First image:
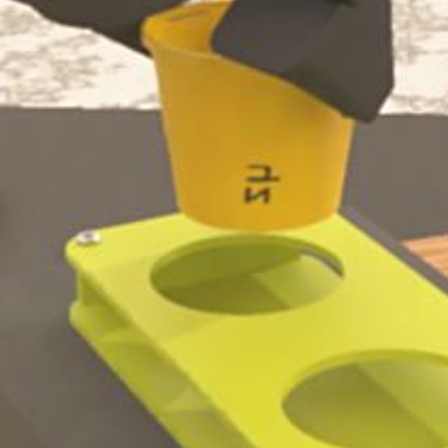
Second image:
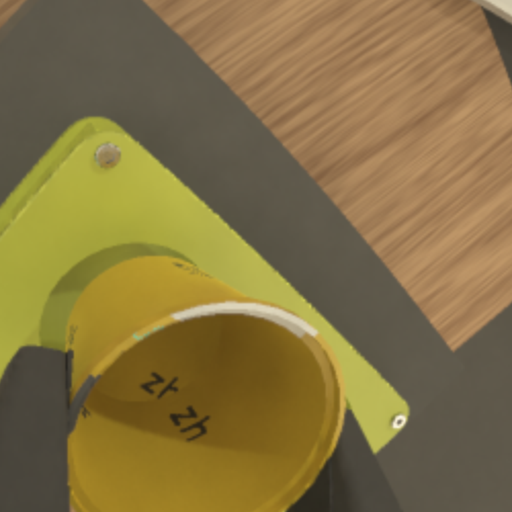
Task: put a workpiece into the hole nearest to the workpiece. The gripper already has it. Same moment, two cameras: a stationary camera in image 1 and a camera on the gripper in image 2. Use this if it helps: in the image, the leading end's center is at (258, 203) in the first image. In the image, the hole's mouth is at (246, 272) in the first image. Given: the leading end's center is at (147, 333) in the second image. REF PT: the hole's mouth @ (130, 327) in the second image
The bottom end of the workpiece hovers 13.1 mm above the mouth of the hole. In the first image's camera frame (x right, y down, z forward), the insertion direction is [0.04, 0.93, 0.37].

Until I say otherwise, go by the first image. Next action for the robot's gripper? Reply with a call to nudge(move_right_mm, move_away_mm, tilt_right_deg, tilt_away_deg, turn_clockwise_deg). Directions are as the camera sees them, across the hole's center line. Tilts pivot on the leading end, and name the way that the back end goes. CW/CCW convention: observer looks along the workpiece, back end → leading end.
nudge(-2.8, -5.2, -1, -2, 0)
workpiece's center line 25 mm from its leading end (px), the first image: (258, 86)
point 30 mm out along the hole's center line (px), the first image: (242, 135)
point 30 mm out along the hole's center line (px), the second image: (167, 406)
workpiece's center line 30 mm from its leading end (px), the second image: (195, 416)
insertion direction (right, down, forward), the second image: [-0.32, -0.55, 0.77]
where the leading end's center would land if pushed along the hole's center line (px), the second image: (132, 303)
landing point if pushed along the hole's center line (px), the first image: (260, 262)
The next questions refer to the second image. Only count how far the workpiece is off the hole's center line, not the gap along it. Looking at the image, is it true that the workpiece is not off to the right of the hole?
No
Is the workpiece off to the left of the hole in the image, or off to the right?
It's off to the right.
